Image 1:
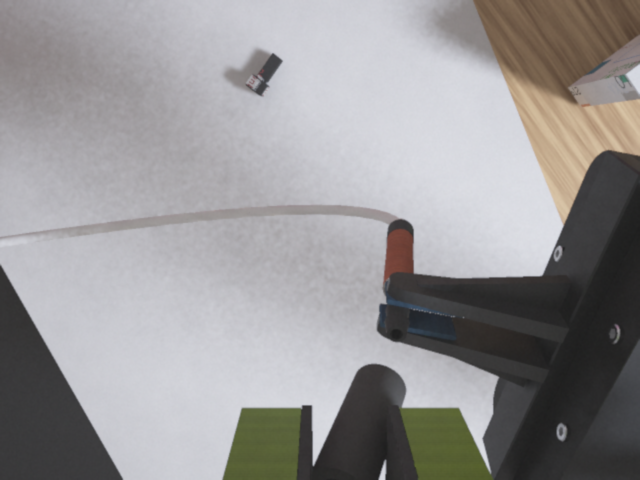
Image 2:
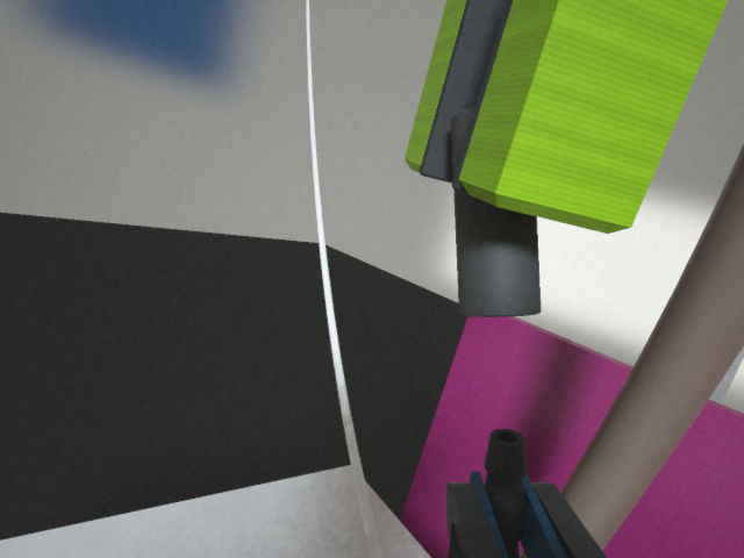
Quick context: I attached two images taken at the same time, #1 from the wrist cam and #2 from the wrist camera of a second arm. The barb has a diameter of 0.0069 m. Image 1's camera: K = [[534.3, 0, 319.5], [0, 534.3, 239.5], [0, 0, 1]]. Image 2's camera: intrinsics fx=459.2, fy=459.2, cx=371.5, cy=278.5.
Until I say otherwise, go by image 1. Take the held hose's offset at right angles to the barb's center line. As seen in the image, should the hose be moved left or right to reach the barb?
Right
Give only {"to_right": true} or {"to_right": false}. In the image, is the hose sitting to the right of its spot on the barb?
{"to_right": false}
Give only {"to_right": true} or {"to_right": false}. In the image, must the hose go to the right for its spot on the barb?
{"to_right": true}
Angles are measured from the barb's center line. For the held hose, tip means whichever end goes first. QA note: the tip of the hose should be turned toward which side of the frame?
Left
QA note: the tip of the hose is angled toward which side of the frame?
Right
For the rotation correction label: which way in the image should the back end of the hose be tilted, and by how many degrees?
Right, 11°
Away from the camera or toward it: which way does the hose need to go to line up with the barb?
toward
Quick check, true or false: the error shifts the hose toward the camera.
False
